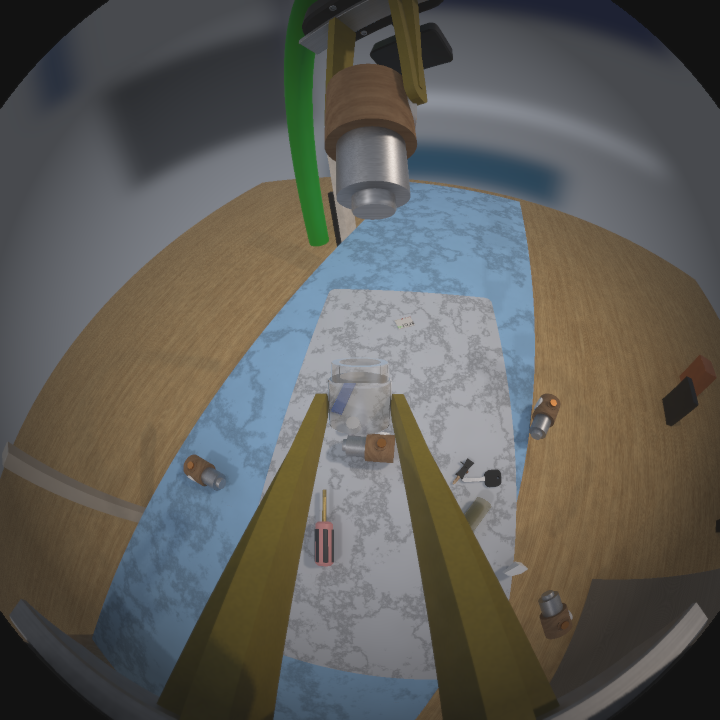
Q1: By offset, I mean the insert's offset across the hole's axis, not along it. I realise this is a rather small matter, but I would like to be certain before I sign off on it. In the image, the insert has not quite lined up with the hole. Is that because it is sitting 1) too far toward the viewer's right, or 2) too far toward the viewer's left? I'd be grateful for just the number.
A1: 1
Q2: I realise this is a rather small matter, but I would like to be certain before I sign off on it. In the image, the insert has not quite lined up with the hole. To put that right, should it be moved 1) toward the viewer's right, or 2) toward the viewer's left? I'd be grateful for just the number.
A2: 2
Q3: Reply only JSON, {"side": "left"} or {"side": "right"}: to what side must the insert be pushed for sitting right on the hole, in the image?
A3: {"side": "left"}
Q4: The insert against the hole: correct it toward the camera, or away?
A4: away
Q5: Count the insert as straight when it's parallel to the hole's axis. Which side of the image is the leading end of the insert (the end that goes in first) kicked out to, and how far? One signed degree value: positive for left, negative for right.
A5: -2°
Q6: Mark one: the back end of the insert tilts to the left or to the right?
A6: left
